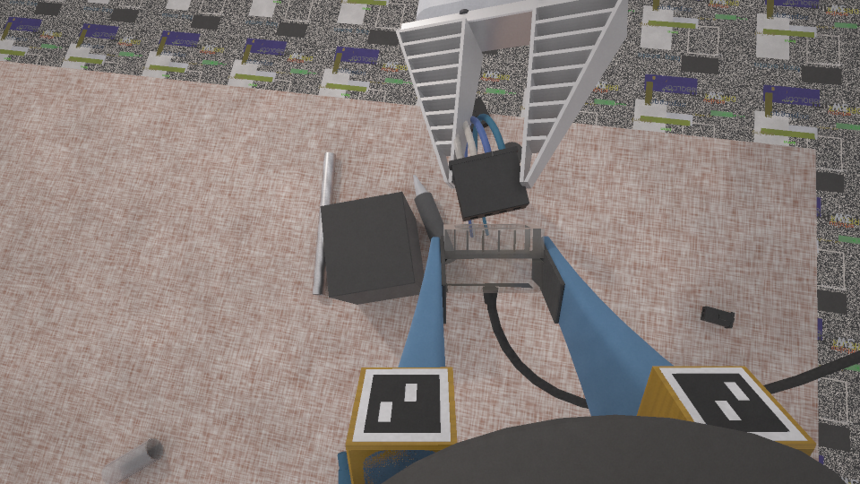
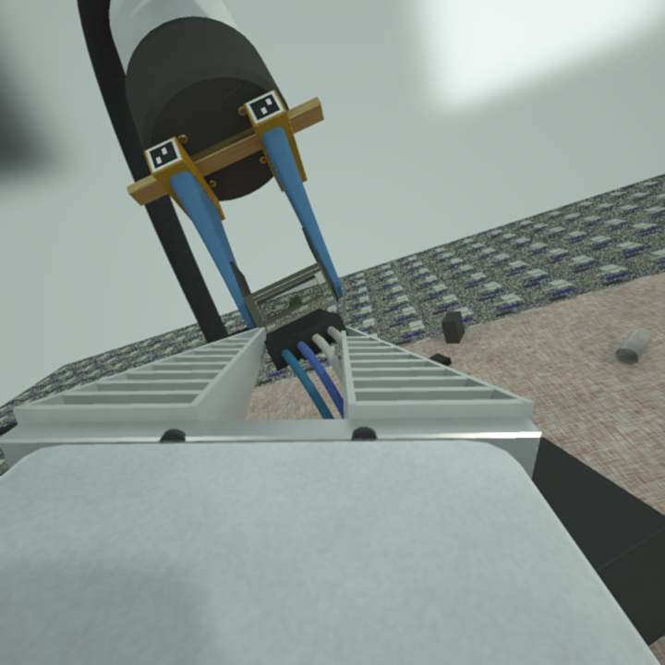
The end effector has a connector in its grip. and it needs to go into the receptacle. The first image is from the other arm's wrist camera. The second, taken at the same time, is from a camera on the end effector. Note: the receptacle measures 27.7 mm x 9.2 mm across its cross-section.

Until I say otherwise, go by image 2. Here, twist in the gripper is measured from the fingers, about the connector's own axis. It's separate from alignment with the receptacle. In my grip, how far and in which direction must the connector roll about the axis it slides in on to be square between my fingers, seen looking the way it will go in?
23° clockwise
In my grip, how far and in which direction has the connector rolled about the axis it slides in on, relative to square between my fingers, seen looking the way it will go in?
23° counterclockwise
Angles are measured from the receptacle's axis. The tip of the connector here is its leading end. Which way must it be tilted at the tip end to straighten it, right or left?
right
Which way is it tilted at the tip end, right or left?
left
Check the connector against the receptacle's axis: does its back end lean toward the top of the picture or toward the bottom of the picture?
Down
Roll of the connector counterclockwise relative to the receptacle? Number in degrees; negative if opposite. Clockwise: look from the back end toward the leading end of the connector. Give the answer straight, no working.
0
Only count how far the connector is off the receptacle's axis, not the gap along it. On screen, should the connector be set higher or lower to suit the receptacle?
higher
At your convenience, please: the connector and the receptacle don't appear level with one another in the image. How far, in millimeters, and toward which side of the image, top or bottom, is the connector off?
Toward the bottom, 14.3 mm
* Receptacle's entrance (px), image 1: (491, 226)
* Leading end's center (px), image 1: (495, 213)
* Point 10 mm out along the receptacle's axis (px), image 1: (491, 199)
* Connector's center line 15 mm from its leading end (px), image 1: (487, 178)
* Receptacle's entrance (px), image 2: (289, 297)
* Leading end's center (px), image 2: (294, 331)
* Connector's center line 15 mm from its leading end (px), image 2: (302, 337)
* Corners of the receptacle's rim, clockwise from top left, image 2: (255, 302), (314, 274), (323, 293), (264, 321)
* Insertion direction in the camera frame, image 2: [0.01, 0.01, 1.00]
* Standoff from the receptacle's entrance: 3.9 mm
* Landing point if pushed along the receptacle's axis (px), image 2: (295, 331)
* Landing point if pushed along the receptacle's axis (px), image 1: (495, 222)
